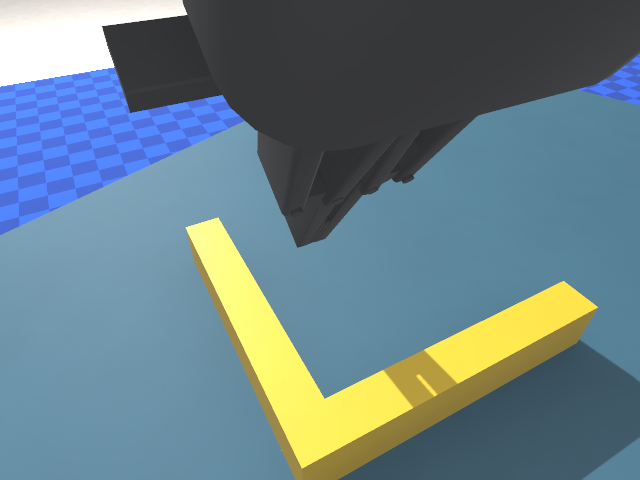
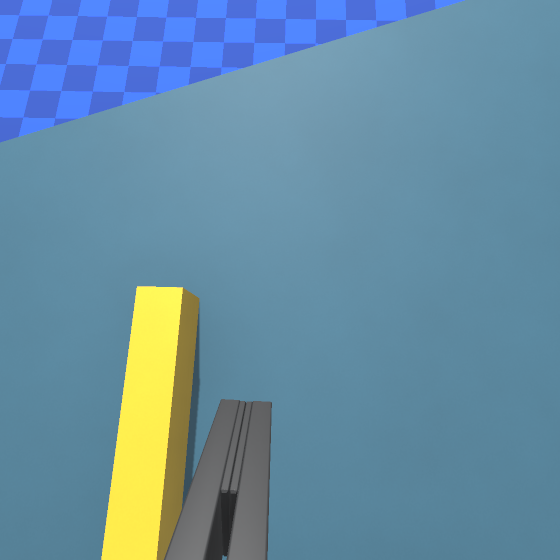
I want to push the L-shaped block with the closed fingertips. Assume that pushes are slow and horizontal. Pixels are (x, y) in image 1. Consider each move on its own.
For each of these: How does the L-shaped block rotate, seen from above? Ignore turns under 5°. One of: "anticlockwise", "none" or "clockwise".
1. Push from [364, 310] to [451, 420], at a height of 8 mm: clockwise
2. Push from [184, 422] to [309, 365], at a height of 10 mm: none
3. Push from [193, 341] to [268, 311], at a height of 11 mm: clockwise
